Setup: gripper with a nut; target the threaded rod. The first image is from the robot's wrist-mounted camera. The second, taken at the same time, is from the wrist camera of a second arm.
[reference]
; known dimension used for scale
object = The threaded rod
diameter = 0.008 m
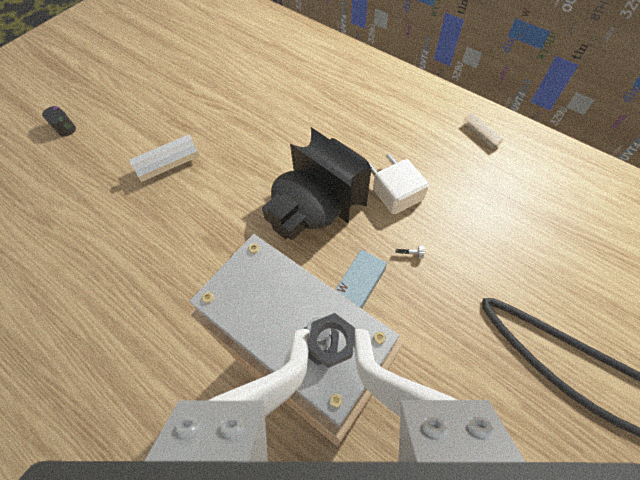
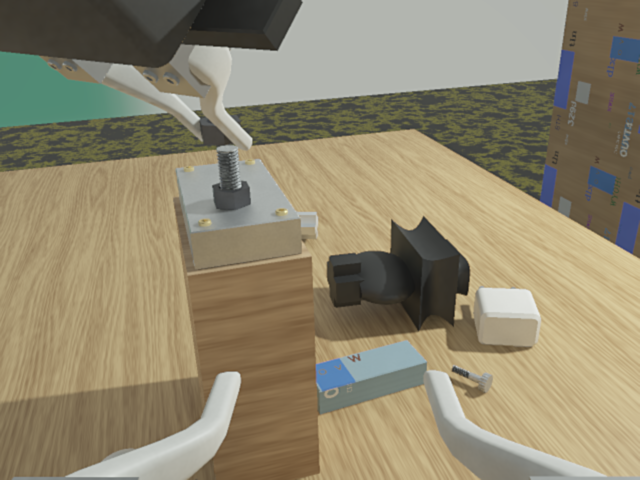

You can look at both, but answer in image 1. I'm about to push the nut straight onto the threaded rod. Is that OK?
Not yet. Move the nut 3.9 mm left and 5.9 mm up in the image. Then guide it straight on.
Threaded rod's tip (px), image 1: [318, 328]
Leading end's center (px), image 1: [331, 342]
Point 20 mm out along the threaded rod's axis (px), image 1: [316, 307]
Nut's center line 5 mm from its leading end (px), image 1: [331, 339]
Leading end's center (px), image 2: [221, 139]
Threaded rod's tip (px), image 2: [227, 148]
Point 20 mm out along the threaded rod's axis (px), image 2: [221, 91]
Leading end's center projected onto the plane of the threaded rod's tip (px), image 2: [223, 154]
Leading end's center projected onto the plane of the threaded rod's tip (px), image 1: [331, 347]
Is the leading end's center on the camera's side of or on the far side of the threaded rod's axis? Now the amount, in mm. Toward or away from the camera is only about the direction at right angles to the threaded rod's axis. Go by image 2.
Camera's side, 6.9 mm
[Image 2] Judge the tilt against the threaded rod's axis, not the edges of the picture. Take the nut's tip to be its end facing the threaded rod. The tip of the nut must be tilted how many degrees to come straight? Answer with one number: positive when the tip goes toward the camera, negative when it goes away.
+3°
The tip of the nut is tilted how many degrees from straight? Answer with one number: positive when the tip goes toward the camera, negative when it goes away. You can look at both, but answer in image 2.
-3°
